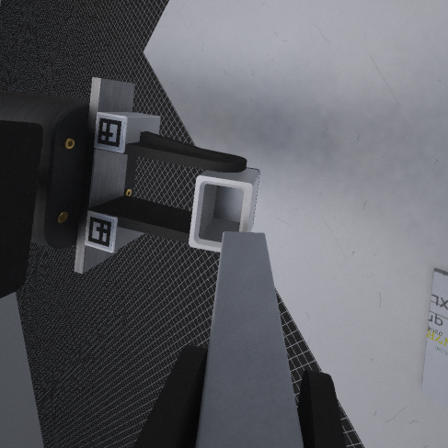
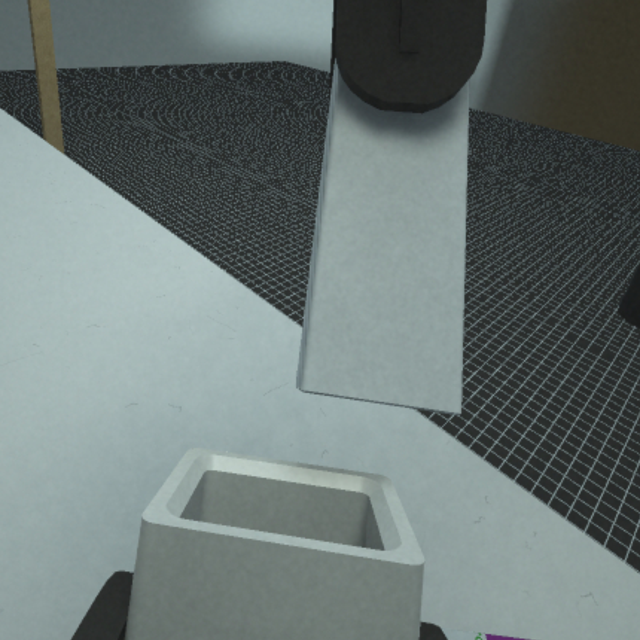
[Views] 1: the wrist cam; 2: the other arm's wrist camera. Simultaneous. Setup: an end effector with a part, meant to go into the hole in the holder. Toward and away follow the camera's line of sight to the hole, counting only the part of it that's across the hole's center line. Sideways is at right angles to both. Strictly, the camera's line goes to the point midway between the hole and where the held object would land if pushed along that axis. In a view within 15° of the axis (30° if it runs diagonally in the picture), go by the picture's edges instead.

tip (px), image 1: (242, 261)
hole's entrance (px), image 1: (220, 215)
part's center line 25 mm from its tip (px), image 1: (242, 310)
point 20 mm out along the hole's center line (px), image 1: (205, 237)
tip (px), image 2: (370, 400)
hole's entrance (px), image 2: (284, 494)
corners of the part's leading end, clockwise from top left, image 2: (294, 387), (427, 407), (463, 416), (300, 392)
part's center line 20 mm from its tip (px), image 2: (380, 269)
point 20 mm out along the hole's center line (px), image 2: (302, 330)
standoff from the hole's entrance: 10.0 mm
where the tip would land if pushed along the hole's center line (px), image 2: (364, 470)
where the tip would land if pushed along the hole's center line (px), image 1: (246, 248)
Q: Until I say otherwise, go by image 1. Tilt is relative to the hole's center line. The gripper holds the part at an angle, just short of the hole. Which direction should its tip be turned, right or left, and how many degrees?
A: Right, 10 degrees
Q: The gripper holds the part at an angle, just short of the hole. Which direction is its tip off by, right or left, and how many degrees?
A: Left, 10 degrees
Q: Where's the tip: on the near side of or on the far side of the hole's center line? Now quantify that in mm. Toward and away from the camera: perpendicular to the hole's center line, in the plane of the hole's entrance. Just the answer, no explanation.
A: 7.1 mm to the far side
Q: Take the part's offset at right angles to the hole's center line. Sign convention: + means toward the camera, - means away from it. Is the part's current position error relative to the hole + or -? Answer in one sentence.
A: The error is -.
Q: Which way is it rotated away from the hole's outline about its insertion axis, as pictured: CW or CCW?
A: CCW
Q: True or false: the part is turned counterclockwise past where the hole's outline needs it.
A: True
